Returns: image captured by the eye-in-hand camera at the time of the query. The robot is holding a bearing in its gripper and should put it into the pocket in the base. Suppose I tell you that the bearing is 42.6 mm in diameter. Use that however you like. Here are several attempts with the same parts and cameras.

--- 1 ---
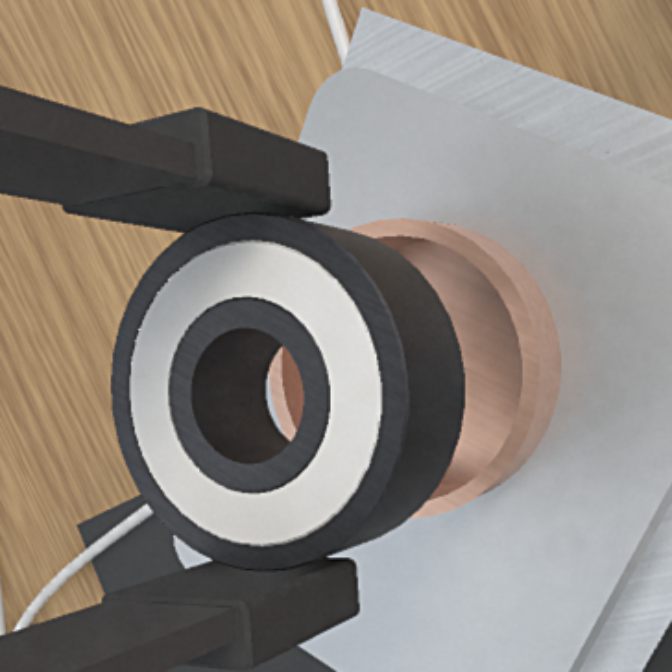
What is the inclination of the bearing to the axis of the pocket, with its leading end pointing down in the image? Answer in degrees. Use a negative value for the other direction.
3.5
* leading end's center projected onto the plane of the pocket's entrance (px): (410, 373)
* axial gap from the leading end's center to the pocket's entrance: 30.3 mm

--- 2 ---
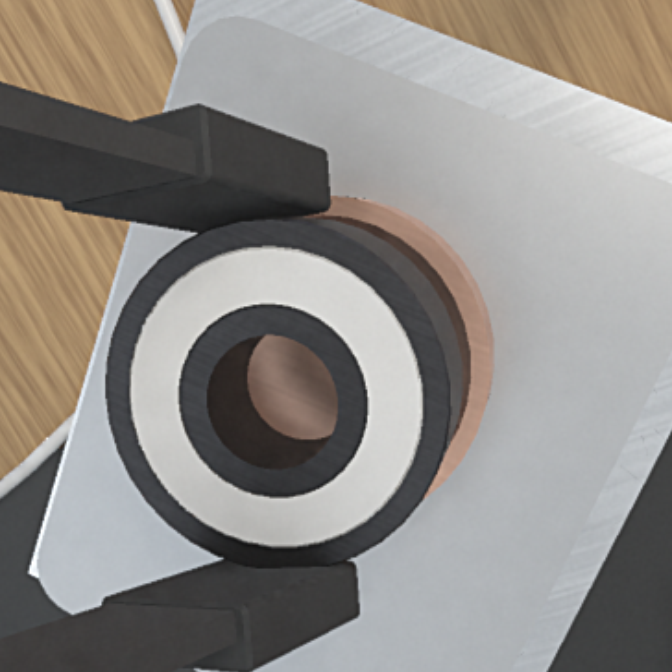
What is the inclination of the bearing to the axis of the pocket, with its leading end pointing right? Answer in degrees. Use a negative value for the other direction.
0.2
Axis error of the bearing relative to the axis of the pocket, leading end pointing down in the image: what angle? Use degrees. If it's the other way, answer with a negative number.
0.0
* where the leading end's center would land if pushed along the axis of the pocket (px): (320, 370)
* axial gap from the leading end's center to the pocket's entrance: 9.9 mm
